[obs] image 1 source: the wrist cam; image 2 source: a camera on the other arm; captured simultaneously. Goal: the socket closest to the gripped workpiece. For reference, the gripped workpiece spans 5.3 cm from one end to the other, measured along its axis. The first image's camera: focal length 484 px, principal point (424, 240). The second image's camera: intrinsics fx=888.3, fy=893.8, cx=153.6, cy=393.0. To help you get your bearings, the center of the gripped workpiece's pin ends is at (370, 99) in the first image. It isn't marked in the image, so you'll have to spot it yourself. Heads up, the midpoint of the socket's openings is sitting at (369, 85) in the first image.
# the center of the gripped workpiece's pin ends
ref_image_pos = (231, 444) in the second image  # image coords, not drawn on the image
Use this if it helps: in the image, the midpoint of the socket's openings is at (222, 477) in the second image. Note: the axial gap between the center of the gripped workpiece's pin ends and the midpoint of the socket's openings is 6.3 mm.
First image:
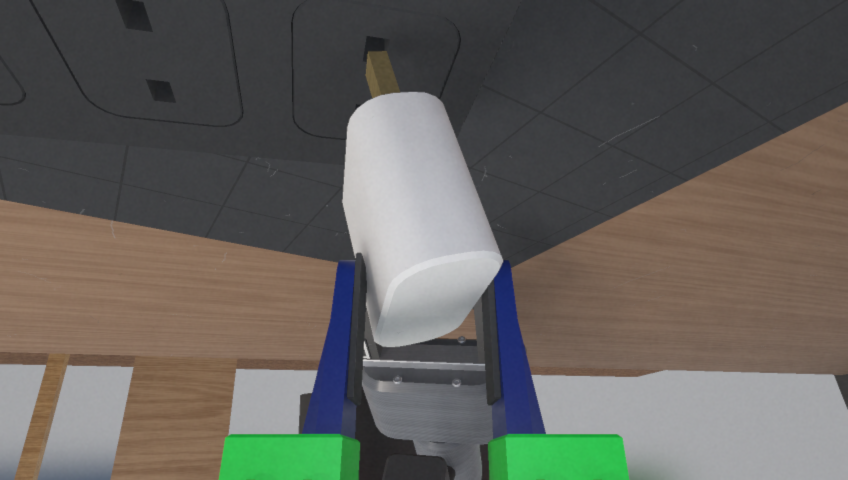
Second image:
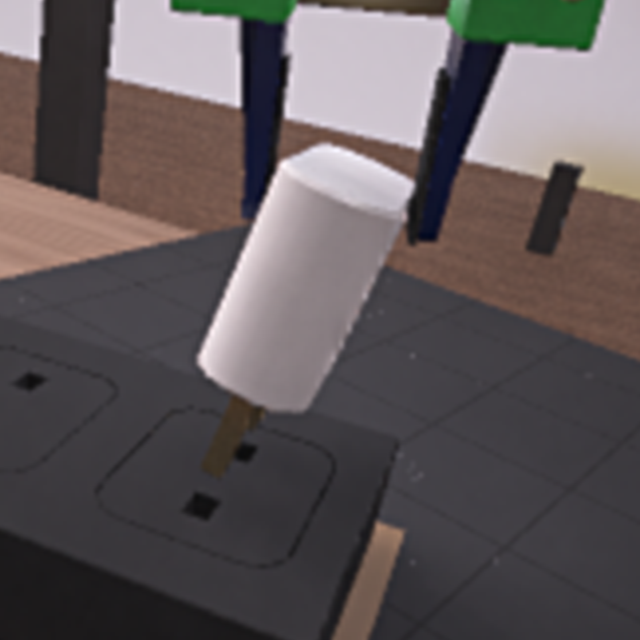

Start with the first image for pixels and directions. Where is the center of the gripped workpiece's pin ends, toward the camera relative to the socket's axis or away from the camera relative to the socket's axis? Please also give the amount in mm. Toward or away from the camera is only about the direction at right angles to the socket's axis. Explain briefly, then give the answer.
The first image: leading end at (370, 99), socket at (369, 85)
The second image: leading end at (231, 444), socket at (222, 477)
Let g be the gap along the axis, d the offset away from the first image's camera, and s the offset to the right in the first image
s ≈ 0.3 mm
In the first image it looks 3.2 mm out along the axis: 0.73 g + 0.68 d = 3.2
In the second image it looks 6.3 mm out along the axis: 0.84 g - 0.53 d - 0.07 s = 6.3
Solving: g = 6.3 mm, d = -2.0 mm
Answer: toward, 2.0 mm
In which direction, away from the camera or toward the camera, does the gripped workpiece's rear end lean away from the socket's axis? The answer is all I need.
toward
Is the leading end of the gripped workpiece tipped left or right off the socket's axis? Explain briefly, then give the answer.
Leading end at (370, 99)
50 mm back along its center line: (427, 293)
If it were straight, that would be at (371, 305)
The difference has a component of 56.1 px right
At about 5.28 px/mm, that's 56.1 / 5.28 = 10.6 mm
Its rear end leans asin(10.6 / 50) = 12° that way, so its leading end points left
Answer: left
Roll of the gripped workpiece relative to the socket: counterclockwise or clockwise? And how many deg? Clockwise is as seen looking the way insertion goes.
counterclockwise, 2 degrees
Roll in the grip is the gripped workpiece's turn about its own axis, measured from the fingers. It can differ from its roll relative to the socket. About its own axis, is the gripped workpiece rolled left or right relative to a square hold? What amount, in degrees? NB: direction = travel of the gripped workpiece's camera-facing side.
right, 11 degrees
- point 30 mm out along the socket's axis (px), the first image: (369, 191)
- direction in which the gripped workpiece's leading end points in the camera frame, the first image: [-0.26, -0.86, 0.44]
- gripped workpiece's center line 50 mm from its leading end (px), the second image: (347, 194)
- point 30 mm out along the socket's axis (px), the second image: (249, 331)
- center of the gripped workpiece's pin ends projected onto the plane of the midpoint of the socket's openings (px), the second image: (226, 472)
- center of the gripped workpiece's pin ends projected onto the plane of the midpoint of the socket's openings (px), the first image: (370, 79)
